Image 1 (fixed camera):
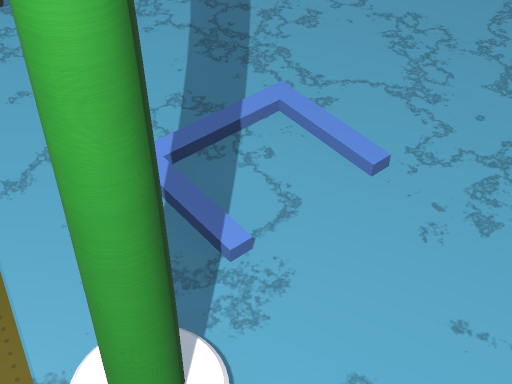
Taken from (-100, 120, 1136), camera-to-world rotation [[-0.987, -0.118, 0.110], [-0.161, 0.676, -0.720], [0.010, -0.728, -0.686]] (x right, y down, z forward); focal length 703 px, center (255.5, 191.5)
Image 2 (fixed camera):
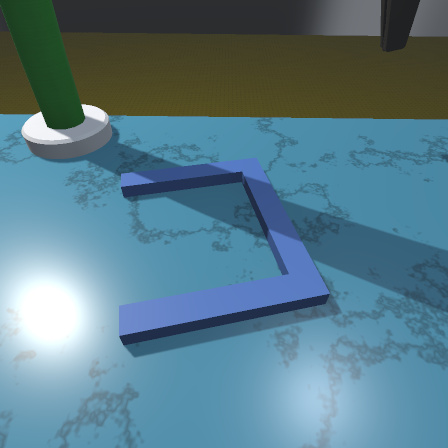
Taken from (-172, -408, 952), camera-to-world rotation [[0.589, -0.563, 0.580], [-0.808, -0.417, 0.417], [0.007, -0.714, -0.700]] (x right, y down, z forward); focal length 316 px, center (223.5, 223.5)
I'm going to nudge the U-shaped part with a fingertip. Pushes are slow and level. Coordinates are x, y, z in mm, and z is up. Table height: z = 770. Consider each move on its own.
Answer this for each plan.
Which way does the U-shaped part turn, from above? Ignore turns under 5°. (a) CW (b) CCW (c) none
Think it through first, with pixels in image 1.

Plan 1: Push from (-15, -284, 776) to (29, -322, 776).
Center of mass: (245, 149)
Path: (227, 165) to (183, 129)
Looking along the push, its line passes 24 mm left of the center of mass.
Pushing on the left turns it clockwise.
Answer: a

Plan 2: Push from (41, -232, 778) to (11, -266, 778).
Center of mass: (245, 149)
Path: (138, 201) to (189, 175)
Looking along the push, its line passes 1 mm left of the center of mass.
That leaves almost no lever to turn it.
Answer: c

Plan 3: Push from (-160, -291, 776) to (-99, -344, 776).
Center of mass: (245, 149)
Path: (415, 181) to (340, 129)
Looking along the push, its line passes 77 mm right of the center of mass.
Pushing on the right turns it counterclockwise.
Answer: b

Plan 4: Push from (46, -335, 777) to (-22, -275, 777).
Center of mass: (245, 149)
Path: (167, 117) to (233, 173)
Looking along the push, its line passes 26 mm right of the center of mass.
Pushing on the right turns it counterclockwise.
Answer: b

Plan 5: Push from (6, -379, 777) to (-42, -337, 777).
Center of mass: (245, 149)
Path: (224, 91) to (271, 126)
Looking along the push, its line passes 34 mm left of the center of mass.
Pushing on the left turns it clockwise.
Answer: a

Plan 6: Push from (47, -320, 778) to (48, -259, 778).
Center of mass: (245, 149)
Path: (161, 127) to (139, 175)
Looking along the push, its line passes 73 mm right of the center of mass.
Pushing on the right turns it counterclockwise.
Answer: b

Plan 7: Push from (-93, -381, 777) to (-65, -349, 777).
Center of mass: (245, 149)
Path: (336, 102) to (300, 121)
Looking along the push, its line passes 1 mm left of the center of mass.
That leaves almost no lever to turn it.
Answer: c

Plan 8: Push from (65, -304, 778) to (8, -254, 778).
Center of mass: (245, 149)
Path: (134, 136) to (189, 186)
Looking along the push, its line passes 61 mm right of the center of mass.
Pushing on the right turns it counterclockwise.
Answer: b
